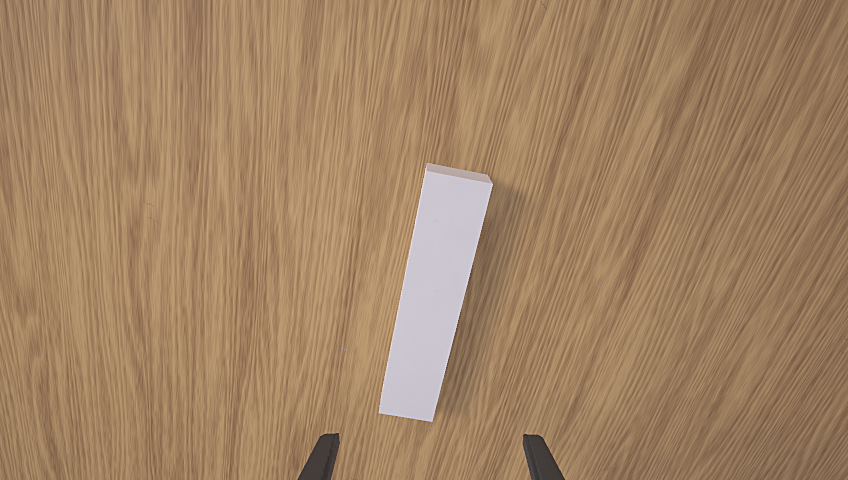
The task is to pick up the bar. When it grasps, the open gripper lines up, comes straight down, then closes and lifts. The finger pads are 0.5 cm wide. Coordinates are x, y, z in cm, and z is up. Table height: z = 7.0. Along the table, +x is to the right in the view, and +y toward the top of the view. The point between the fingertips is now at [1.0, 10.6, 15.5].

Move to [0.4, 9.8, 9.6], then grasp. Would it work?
No.

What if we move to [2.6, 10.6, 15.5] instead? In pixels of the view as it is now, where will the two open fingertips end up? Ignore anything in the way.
[384, 438] and [568, 439]

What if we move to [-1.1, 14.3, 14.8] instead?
[276, 337] and [466, 338]

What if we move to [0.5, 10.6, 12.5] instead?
[343, 383] and [498, 383]
